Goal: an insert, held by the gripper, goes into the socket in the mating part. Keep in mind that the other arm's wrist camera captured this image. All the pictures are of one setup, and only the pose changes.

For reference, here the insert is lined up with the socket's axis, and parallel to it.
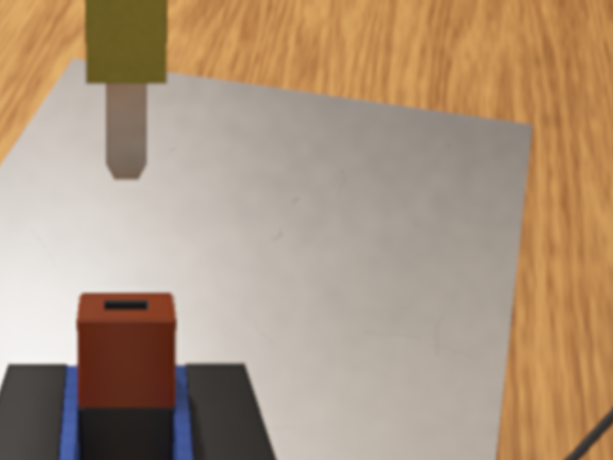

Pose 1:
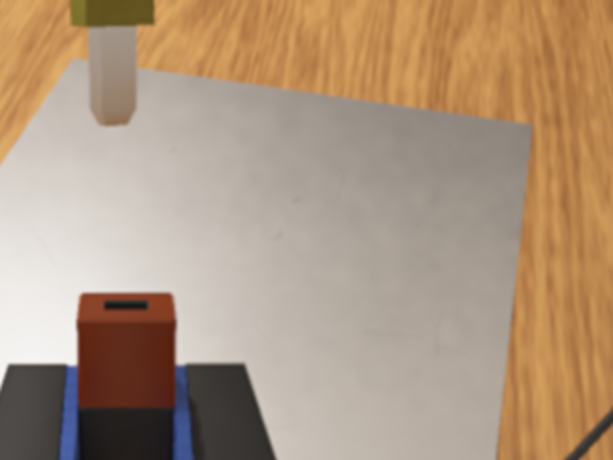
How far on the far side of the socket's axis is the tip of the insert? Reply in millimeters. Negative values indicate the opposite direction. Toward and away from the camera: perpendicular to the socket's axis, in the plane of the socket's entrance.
3

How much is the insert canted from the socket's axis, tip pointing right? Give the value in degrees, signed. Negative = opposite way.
-0.1

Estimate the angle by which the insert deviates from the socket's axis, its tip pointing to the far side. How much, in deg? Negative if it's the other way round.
-2.1

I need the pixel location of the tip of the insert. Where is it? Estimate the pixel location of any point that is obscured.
[113, 125]

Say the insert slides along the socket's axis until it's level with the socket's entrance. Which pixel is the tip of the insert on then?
[114, 298]

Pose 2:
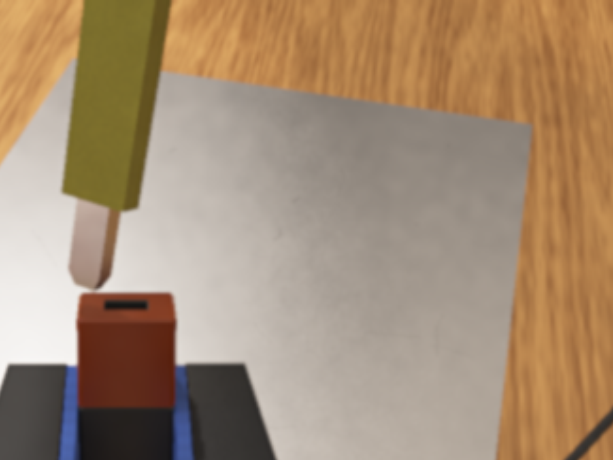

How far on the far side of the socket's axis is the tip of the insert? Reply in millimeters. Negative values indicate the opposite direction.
0

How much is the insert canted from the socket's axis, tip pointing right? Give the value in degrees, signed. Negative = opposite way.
-8.6

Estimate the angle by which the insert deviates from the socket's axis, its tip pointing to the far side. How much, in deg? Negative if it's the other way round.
-0.6

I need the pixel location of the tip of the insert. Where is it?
[87, 286]

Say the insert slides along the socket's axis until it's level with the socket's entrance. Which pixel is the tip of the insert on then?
[88, 304]

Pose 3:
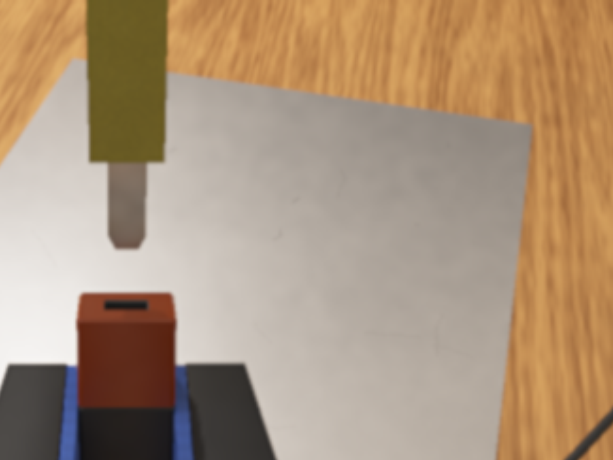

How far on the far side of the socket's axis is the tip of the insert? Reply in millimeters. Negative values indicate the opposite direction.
2

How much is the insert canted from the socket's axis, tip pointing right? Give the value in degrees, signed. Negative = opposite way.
0.0

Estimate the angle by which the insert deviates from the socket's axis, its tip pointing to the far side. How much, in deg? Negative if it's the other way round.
0.0

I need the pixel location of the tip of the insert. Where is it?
[126, 247]

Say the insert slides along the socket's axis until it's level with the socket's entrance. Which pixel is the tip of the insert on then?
[126, 299]

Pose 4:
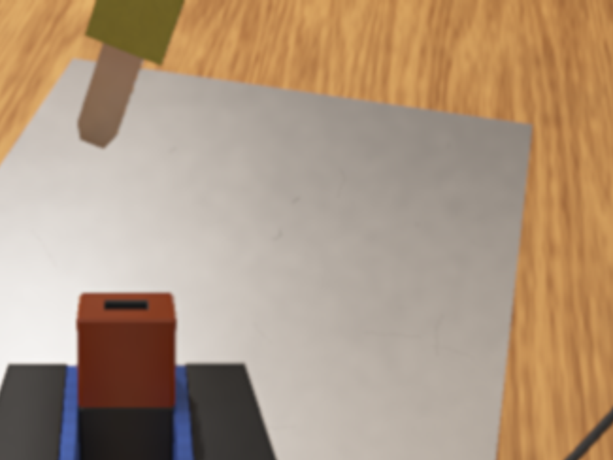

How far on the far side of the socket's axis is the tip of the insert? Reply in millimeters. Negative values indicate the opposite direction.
-1

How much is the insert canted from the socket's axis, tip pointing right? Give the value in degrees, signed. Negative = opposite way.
-19.8

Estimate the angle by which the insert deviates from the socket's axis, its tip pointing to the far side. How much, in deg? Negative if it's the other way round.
0.6

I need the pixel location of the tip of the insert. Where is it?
[92, 143]

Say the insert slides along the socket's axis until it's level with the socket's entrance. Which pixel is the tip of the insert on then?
[95, 306]

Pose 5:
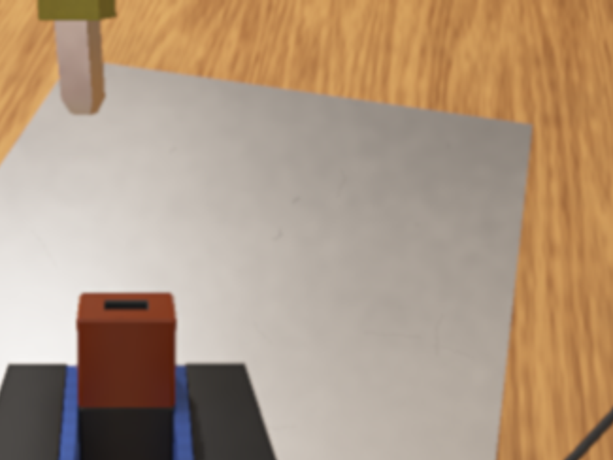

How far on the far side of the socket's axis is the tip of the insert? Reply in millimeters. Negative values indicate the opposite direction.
10

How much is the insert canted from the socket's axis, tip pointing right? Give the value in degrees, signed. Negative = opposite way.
3.4

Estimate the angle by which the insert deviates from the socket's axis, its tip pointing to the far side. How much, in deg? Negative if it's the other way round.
0.0

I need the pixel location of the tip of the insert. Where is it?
[84, 113]

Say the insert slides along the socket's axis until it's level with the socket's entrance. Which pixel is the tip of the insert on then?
[87, 282]
